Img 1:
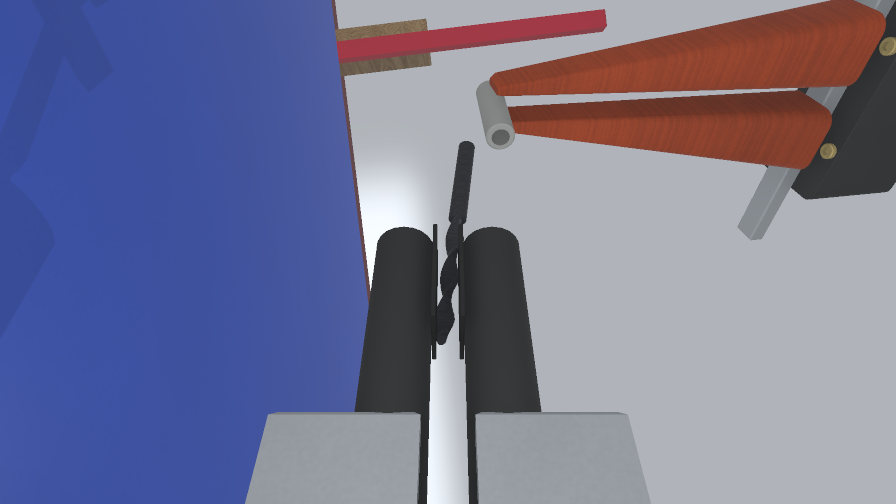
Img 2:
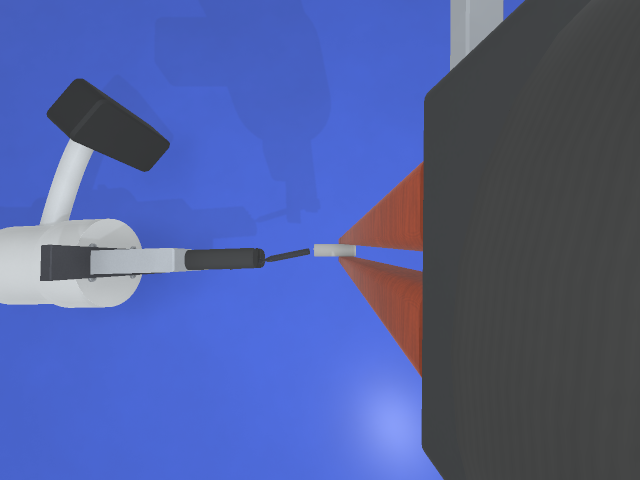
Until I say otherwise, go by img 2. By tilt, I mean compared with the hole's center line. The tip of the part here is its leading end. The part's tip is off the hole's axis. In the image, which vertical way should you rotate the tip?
Down
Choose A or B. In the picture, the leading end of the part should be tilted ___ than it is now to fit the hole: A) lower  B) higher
A
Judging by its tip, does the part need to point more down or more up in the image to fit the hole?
down
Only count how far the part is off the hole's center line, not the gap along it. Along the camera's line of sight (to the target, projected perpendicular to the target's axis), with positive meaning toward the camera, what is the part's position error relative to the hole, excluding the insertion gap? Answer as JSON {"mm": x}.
{"mm": -8.6}
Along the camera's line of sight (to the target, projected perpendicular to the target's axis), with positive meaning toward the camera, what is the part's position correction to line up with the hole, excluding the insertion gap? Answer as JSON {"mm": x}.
{"mm": 8.6}
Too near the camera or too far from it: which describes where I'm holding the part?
Too far from it.
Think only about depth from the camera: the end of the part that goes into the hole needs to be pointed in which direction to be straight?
Away from the camera
